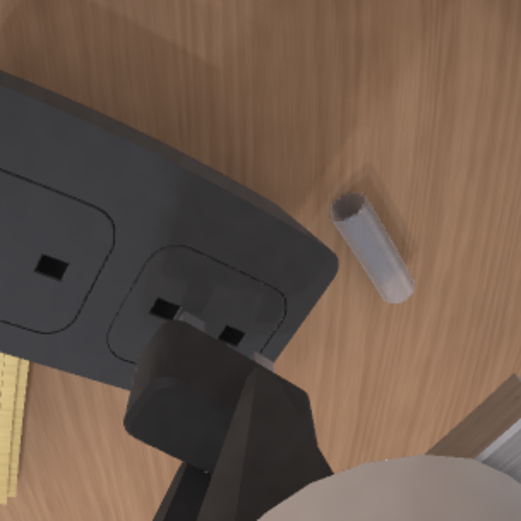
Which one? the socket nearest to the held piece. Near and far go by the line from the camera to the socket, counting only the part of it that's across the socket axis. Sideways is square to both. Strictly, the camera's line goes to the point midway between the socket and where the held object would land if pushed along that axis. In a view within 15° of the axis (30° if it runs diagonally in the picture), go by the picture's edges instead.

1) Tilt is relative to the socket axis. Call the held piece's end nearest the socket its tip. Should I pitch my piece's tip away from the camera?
No.
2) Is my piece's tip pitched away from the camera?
Yes.
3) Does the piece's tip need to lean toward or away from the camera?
It needs to lean toward the camera.
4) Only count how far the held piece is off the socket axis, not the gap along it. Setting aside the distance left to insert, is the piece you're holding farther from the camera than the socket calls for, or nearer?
Farther
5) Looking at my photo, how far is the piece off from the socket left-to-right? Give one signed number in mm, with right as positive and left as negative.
+4 mm
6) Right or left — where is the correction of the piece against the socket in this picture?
Left
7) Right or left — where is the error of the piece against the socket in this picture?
Right
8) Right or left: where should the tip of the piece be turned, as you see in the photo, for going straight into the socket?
left
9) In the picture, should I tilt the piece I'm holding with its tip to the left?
Yes
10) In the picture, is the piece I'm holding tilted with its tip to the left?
No
